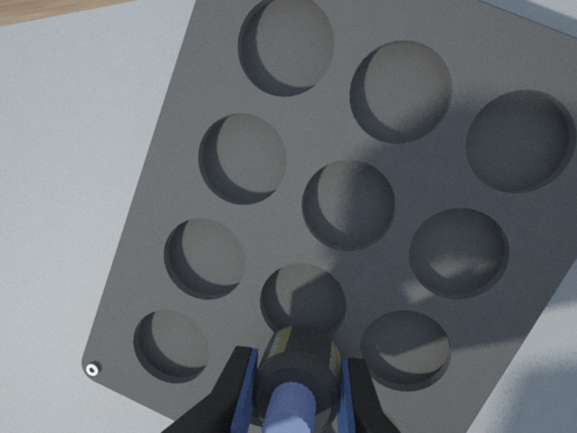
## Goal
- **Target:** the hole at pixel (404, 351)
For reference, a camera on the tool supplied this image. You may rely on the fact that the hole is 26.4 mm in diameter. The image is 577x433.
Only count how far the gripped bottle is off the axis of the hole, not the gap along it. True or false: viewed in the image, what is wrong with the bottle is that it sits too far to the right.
False

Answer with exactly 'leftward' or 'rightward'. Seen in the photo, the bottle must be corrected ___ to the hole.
rightward

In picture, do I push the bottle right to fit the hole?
Yes

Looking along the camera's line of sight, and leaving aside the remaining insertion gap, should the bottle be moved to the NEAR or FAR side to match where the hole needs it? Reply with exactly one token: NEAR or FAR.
NEAR
